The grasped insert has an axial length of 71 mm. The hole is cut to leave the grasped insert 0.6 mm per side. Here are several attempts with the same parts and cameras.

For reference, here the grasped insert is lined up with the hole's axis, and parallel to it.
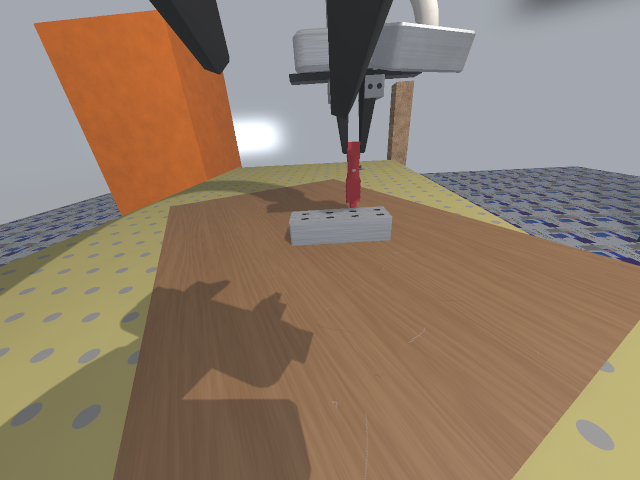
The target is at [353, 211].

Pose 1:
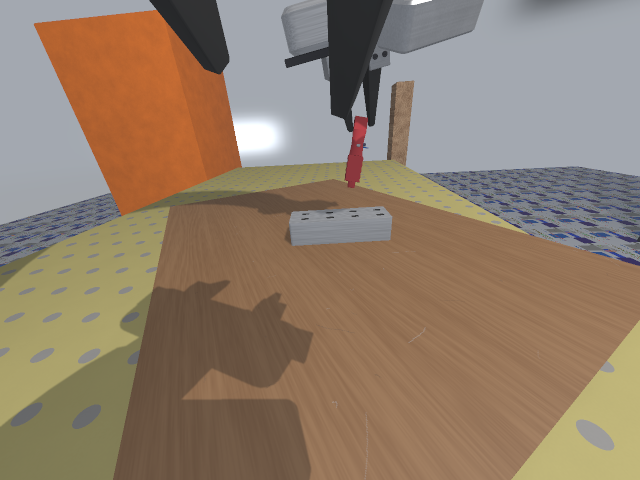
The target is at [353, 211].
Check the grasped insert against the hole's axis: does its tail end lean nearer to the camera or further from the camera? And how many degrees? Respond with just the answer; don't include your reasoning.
further, 15°
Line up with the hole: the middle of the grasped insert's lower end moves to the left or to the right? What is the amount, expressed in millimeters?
right, 2 mm
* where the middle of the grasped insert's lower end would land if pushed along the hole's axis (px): [350, 213]
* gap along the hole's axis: 30 mm
